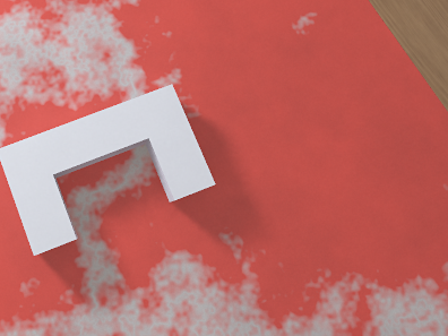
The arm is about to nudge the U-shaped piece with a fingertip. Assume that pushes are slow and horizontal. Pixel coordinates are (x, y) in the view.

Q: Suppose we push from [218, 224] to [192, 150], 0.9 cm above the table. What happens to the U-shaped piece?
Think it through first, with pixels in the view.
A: In the view, it goes mostly up.
The center of mass is at [101, 159].
The push's line passes right of the center of mass.
Pushing up, right of the center of mass, turns it counterclockwise.
Answer: It slides, and turns counterclockwise by about 20° (seen from above).
